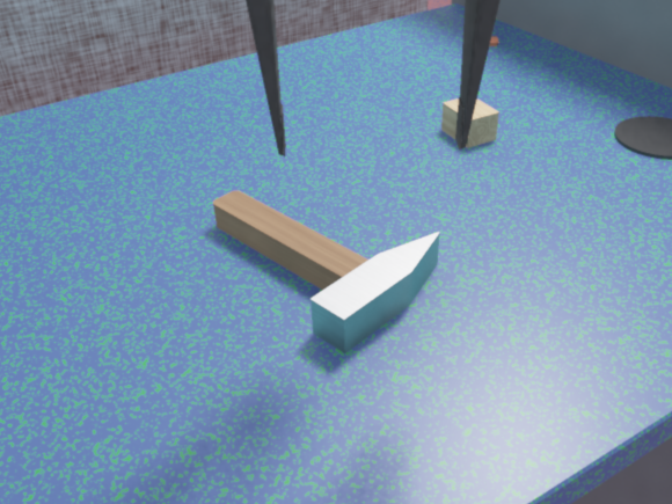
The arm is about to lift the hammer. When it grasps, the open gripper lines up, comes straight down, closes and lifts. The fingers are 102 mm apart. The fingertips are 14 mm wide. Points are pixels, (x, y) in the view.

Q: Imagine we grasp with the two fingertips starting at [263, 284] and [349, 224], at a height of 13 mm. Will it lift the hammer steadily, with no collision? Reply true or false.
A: false
